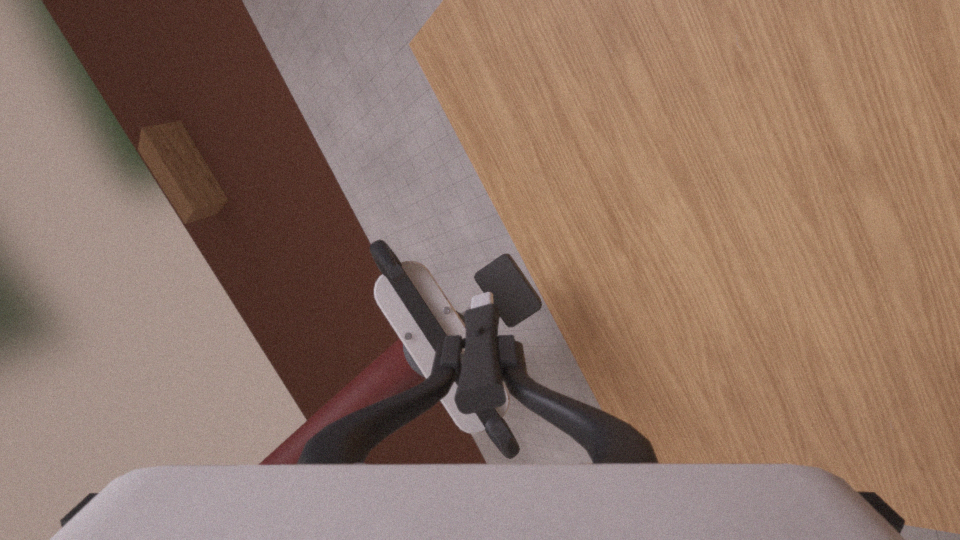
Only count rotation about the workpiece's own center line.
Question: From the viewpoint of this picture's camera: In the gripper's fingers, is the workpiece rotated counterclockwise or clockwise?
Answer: Counterclockwise
